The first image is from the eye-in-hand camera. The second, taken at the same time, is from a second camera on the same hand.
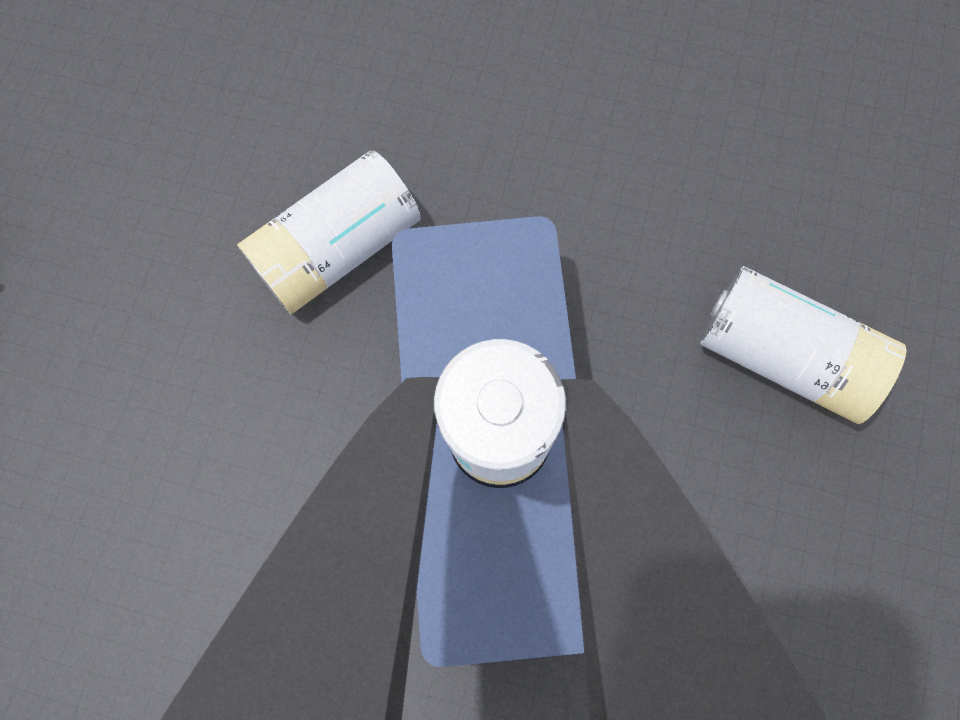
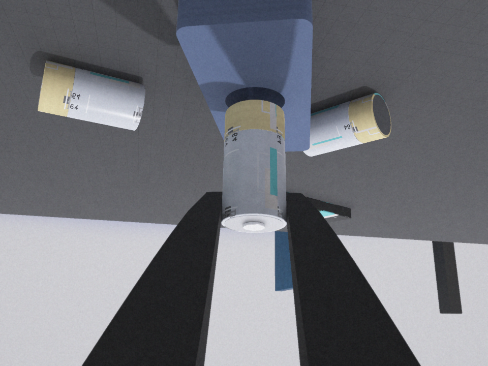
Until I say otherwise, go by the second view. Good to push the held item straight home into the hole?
No. Tilt the held item's back end 5° further from the camera, pivoting on its tip. Then slide it straight in.
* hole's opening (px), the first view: (500, 437)
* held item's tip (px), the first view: (500, 433)
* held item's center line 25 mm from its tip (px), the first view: (500, 419)
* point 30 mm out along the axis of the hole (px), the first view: (500, 411)
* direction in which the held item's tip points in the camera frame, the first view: [0.02, 0.20, 0.98]
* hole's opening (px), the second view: (255, 102)
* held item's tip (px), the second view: (254, 115)
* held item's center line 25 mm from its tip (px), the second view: (254, 167)
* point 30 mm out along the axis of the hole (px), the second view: (254, 165)
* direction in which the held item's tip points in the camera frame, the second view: [0.02, -0.93, 0.38]
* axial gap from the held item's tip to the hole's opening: 6.6 mm
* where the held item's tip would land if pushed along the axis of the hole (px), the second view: (254, 101)
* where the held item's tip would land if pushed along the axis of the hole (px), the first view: (500, 438)
